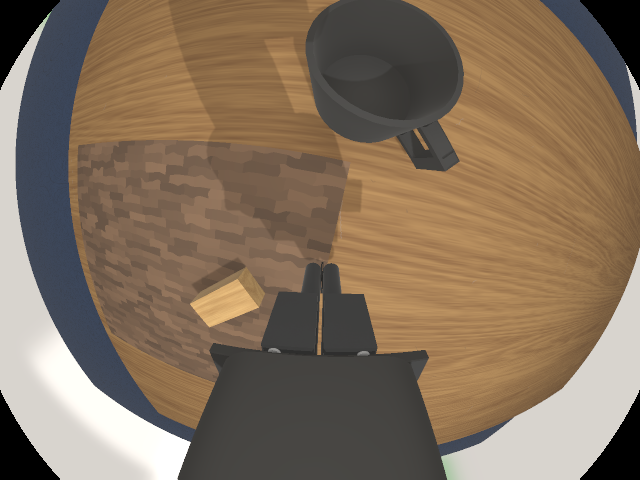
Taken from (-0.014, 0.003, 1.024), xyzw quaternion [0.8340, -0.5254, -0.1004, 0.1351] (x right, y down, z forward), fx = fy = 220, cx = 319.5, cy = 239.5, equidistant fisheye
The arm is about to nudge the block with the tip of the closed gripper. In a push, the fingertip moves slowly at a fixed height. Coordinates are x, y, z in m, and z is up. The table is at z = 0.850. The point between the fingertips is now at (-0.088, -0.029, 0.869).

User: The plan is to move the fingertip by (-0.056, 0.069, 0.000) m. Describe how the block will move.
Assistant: It slides, and turns counterclockwise by about 20° (seen from above).

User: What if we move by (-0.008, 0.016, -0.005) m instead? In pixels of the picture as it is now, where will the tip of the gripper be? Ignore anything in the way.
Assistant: (300, 268)
